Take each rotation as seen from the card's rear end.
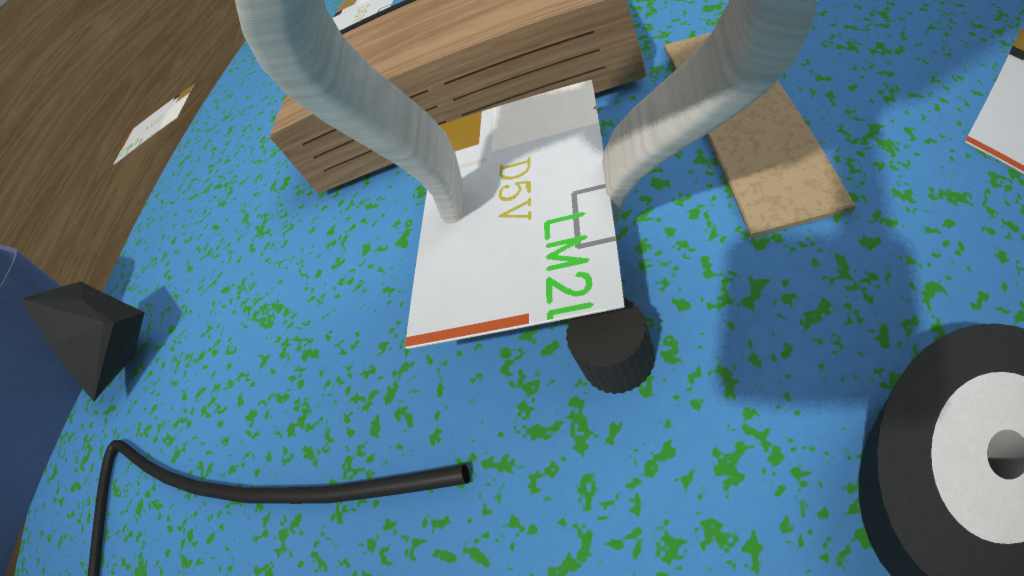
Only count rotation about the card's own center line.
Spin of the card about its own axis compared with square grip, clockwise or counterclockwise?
counterclockwise
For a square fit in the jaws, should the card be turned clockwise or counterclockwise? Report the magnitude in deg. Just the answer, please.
19.2 degrees clockwise
